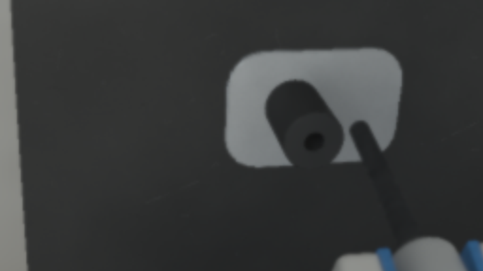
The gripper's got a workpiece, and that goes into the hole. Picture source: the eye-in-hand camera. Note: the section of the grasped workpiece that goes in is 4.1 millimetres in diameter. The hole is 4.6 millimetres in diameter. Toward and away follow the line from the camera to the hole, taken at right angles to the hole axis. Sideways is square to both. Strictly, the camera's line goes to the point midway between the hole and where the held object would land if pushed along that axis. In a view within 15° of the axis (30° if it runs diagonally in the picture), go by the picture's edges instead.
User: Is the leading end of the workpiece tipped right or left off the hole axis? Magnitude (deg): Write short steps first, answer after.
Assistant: Leading end at (359, 130)
30 mm back along its center line: (395, 207)
If it were straight, that would be at (415, 208)
The difference has a component of 17.0 px left
At about 6.14 px/mm, that's 17.0 / 6.14 = 2.8 mm
Its tail end leans asin(2.8 / 30) = 5° that way, so its leading end points right
Answer: 5 degrees right
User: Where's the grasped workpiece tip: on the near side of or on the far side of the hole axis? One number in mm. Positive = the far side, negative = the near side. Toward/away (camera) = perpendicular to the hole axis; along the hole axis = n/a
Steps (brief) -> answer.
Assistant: Leading end at (359, 130), hole at (314, 142)
Gap along the axis ≈ 17.7 mm
Pushed straight in, it lands at (333, 94)
Its miss has a component of 28.3 px to the near side
Scale that way ≈ 3.94 px/mm
Offset = 28.3 / 3.94 = 7.2 mm
Answer: -7.2
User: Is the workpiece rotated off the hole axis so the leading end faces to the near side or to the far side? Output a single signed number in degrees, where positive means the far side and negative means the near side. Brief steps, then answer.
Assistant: If it were straight, the workpiece would be seen about 32° from end-on
It's seen about 28° from end-on
Its tail end leans 32 - 28 = 4° to the near side, so its leading end points to the far side
Answer: 4
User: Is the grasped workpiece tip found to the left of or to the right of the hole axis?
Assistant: right
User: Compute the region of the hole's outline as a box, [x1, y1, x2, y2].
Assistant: [304, 133, 324, 151]
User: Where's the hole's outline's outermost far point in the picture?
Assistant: (319, 149)
